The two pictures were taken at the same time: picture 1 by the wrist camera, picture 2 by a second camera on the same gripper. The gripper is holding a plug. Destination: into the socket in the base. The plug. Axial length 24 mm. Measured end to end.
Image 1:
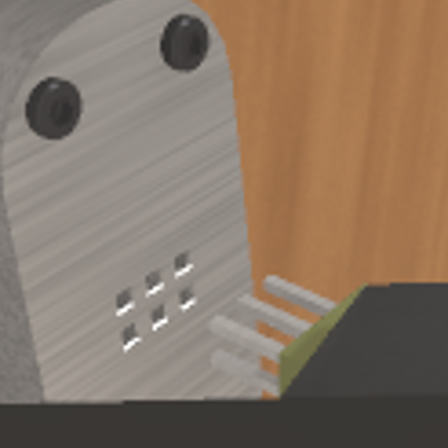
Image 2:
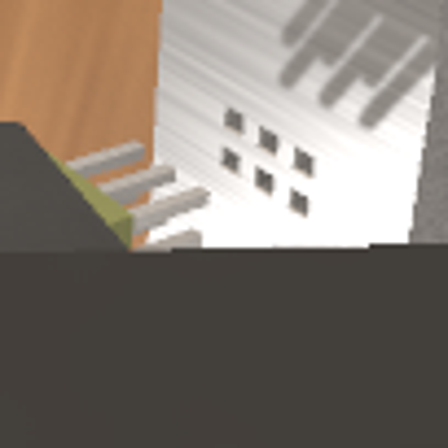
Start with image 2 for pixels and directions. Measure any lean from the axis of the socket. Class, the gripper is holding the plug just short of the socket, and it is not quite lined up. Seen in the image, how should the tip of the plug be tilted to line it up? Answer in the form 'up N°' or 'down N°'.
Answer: up 5.3°
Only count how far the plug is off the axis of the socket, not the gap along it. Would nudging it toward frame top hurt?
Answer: Yes
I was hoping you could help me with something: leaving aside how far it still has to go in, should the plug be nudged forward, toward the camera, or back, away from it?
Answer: forward
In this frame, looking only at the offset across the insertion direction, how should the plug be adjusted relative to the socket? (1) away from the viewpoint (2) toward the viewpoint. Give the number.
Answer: 2
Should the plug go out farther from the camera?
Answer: No
